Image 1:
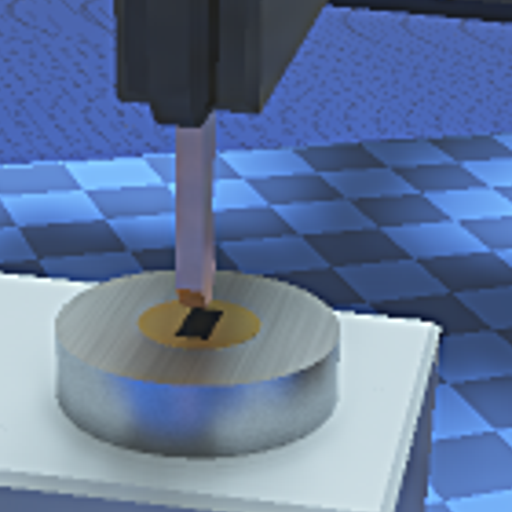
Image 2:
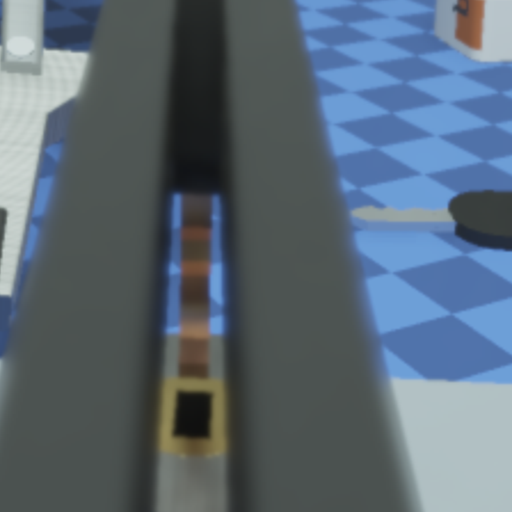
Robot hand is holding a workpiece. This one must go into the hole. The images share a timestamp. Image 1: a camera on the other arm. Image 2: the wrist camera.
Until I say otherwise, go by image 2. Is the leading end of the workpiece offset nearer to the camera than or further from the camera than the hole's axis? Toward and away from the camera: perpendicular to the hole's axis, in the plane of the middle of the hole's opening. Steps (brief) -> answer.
Image 2: tip at (193, 372), hole at (192, 414)
Image 1: tip at (196, 303), hole at (199, 323)
Let g be the gap along the axis, d the offset away from image 2's camera, and s the offset to the right in image 2
s ≈ 0.0 mm
In image 2 it looks 3.7 mm out along the axis: 0.84 g + 0.54 d = 3.7
In image 1 it looks 2.1 mm out along the axis: 0.91 g - 0.41 d + 0.08 s = 2.1
Solving: g = 3.2 mm, d = 1.9 mm
Answer: Further
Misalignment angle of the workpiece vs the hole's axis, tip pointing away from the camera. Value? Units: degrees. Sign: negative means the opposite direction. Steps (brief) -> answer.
Tip at (193, 372)
30 mm back along its center line: (198, 65)
If it were straight, that would be at (198, 65)
The difference has a component of 0.0 px further from the camera
At about 3.61 px/mm, that's 0.0 / 3.61 = 0.0 mm
Its back end leans asin(0.0 / 30) = 0° that way
Answer: 0
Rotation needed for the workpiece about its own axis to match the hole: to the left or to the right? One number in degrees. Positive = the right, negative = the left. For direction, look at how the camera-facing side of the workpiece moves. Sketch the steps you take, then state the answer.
Across its tip, its midline runs from (179, 372) to (208, 373)
Matched to the hole, that would run from (179, 371) to (208, 373)
So it's rolled about 2° to the right
Answer: -2
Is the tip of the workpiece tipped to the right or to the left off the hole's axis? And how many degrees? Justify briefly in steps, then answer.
Tip at (193, 372)
30 mm back along its center line: (198, 65)
If it were straight, that would be at (198, 65)
The difference has a component of 0.0 px to the right
At about 11.5 px/mm, that's 0.0 / 11.5 = 0.0 mm
Its back end leans asin(0.0 / 30) = 0° that way
Answer: 0°
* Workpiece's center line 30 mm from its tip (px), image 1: (196, 15)
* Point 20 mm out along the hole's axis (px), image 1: (200, 142)
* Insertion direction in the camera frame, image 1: [-0.09, 0.88, 0.47]
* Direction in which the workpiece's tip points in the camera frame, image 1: [-0.09, 0.88, 0.47]
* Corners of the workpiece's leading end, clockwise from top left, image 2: (179, 366), (208, 367), (208, 379), (178, 378)
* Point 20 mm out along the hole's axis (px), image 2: (196, 214)
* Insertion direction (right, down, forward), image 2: [0.00, 0.96, 0.26]
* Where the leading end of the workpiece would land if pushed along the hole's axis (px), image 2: (193, 402)
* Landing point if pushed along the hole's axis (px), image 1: (195, 330)
